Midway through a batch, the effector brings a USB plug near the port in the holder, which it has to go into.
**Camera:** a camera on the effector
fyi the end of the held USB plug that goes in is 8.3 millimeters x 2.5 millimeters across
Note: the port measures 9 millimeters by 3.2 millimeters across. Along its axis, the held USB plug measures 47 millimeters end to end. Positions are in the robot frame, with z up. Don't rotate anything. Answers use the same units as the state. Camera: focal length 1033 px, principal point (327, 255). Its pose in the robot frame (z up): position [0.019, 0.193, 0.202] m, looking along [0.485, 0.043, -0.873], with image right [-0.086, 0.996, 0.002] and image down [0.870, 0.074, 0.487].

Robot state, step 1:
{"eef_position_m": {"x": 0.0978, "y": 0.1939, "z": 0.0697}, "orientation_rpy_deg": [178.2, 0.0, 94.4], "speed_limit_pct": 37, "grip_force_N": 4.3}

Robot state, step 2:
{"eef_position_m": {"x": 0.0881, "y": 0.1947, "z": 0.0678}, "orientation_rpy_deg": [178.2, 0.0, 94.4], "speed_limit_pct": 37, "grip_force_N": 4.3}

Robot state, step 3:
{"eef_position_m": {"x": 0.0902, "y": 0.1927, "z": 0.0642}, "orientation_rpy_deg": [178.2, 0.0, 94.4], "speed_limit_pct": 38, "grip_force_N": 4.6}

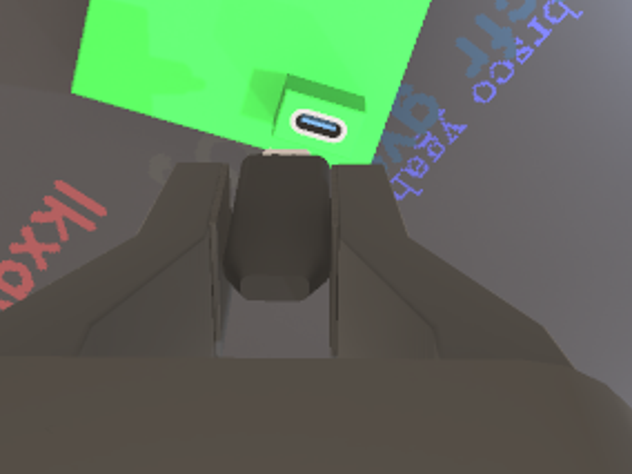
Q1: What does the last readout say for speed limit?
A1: 38%
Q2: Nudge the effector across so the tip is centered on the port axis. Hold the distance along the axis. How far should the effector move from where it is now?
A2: {"x": 0.0012, "y": 0.0055, "z": 0.0000}
